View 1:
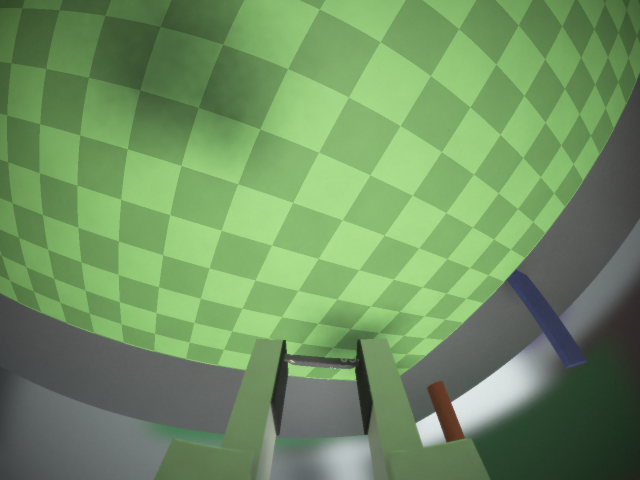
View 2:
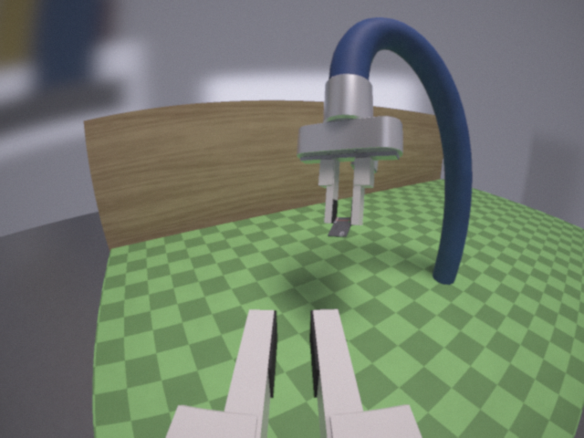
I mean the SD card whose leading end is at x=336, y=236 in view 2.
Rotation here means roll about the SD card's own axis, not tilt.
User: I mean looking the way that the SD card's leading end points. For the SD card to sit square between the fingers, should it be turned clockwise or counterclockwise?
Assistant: Counterclockwise
